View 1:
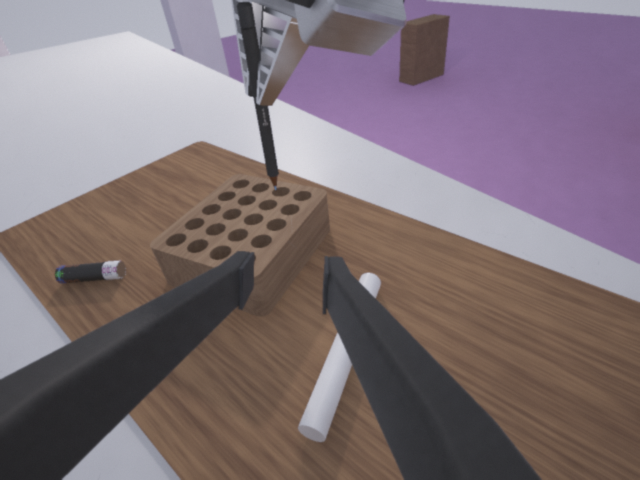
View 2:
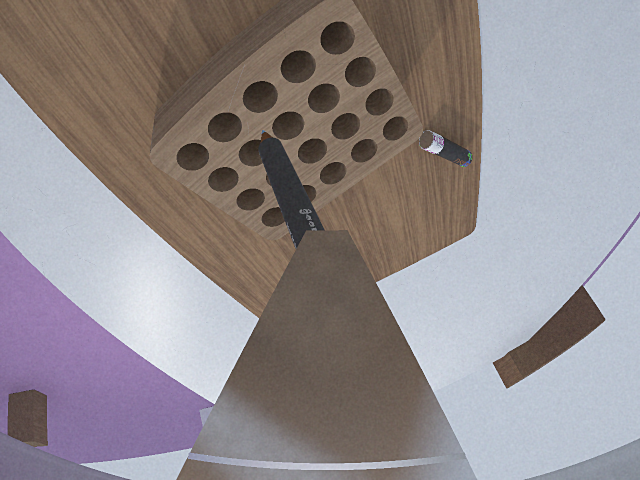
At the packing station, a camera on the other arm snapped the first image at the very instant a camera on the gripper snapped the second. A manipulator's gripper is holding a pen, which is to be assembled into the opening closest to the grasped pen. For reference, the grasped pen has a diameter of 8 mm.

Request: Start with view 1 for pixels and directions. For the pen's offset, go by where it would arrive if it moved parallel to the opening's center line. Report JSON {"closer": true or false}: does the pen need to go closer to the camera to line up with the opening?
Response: {"closer": true}

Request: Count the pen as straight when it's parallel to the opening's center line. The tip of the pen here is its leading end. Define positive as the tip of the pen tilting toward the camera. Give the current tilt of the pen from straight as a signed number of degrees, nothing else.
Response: -4

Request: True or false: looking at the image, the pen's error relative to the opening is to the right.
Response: True

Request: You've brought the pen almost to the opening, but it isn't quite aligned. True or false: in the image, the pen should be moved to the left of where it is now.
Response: True

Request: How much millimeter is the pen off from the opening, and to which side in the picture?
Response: 4.3 mm to the right
